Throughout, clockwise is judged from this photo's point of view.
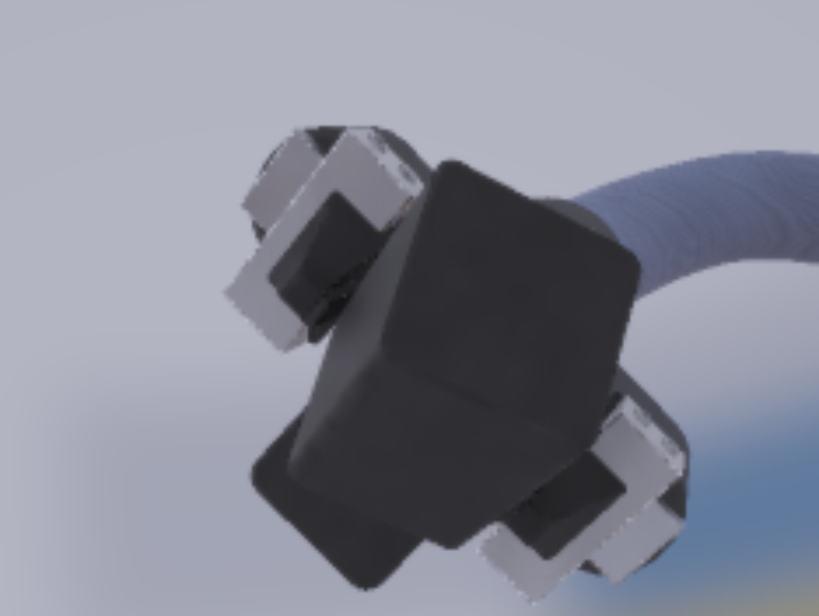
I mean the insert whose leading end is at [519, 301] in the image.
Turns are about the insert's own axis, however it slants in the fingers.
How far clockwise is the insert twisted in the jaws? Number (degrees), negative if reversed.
-24
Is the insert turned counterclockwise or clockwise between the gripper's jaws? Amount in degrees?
Counterclockwise, 24 degrees
